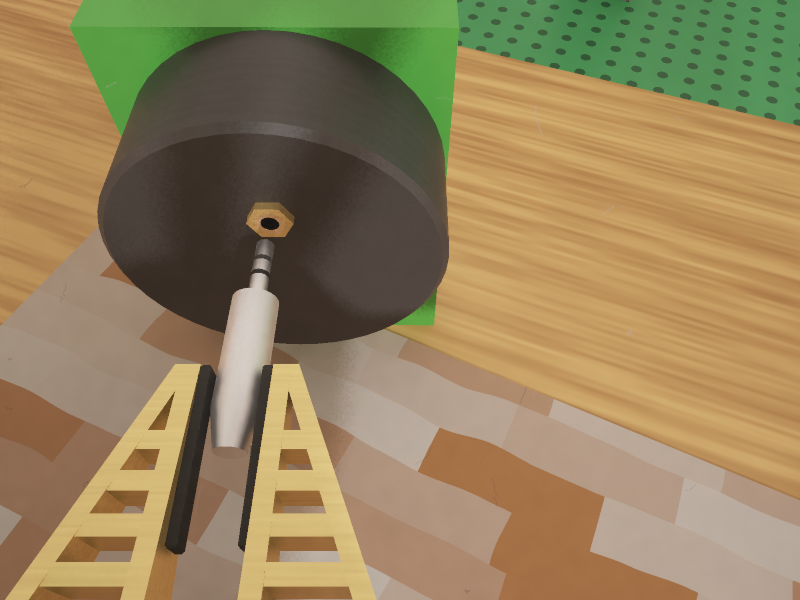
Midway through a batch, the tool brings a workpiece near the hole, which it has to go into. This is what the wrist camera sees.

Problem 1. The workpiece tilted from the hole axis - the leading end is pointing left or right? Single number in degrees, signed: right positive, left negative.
+1
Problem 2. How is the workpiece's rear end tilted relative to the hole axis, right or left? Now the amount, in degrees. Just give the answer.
left, 1°
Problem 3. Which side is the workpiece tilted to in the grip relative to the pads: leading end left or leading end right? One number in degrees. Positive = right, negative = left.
+1
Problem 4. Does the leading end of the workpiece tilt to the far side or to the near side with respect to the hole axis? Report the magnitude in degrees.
0°
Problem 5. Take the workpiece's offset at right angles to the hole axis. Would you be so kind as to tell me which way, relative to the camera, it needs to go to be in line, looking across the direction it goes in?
Away from the camera
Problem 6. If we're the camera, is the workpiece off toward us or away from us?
toward us
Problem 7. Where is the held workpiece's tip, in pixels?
[265, 243]
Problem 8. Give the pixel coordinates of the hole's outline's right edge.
[279, 225]
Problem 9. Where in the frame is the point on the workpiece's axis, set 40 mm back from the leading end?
[233, 432]
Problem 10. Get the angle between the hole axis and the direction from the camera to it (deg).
50°
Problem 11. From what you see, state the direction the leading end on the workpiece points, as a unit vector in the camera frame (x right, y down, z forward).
[0.01, -0.83, 0.56]
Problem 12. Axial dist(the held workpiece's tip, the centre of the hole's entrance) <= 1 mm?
no
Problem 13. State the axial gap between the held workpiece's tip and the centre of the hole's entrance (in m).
0.007 m
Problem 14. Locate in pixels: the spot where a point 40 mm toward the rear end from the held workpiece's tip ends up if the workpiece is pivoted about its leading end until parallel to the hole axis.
[235, 432]
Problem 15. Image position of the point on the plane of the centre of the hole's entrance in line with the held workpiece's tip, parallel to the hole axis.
[270, 217]
